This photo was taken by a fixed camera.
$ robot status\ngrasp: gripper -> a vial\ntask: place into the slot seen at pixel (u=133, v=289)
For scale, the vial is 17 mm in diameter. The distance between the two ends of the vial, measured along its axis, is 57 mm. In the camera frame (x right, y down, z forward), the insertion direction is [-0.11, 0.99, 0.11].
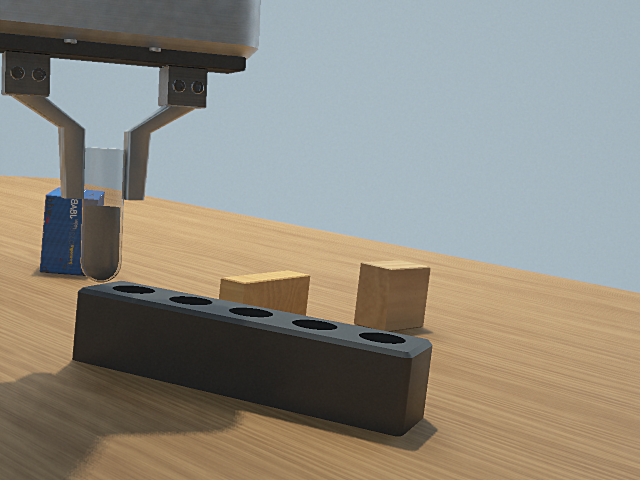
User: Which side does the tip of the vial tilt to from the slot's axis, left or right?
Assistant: Right

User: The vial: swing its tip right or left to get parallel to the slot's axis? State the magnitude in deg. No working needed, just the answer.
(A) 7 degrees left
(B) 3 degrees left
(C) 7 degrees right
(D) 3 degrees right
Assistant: B

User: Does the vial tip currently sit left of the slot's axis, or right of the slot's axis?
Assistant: Left

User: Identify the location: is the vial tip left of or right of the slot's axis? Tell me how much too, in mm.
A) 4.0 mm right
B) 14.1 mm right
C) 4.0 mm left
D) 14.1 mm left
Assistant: D
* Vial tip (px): (100, 281)
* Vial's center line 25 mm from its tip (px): (102, 223)
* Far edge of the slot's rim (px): (133, 285)
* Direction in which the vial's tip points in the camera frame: [-0.06, 0.99, 0.10]
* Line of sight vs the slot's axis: 80 degrees
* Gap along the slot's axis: 2.1 mm
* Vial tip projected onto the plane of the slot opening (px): (100, 286)
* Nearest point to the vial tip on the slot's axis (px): (134, 284)
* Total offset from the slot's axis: 14.1 mm
